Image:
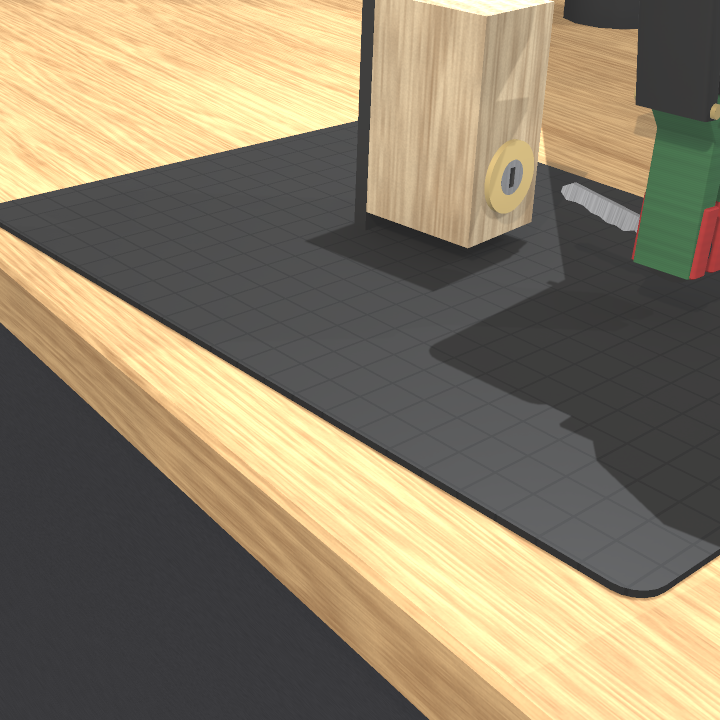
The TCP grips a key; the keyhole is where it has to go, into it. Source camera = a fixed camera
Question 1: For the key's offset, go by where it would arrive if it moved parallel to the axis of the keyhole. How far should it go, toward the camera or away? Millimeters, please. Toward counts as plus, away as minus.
-2.0 mm

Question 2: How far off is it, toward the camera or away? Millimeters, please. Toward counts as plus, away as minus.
+2.0 mm

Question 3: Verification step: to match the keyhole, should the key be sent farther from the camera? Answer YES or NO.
YES

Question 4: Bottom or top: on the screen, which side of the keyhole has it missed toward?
top

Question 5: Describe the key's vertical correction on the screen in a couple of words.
Move it down

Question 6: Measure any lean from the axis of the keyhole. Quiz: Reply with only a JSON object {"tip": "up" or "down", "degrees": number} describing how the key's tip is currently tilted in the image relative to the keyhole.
{"tip": "up", "degrees": 9.2}

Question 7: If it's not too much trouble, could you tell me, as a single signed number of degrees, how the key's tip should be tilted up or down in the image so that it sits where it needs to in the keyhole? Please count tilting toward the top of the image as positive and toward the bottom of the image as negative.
-9.2°

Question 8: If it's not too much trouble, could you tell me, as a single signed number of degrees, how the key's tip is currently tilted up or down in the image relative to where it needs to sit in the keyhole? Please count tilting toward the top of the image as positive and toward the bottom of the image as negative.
+9.2°

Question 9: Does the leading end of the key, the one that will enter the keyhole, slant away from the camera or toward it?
toward

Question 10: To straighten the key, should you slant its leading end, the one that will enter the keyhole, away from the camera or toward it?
away

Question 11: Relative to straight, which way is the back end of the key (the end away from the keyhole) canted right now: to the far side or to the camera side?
Far side
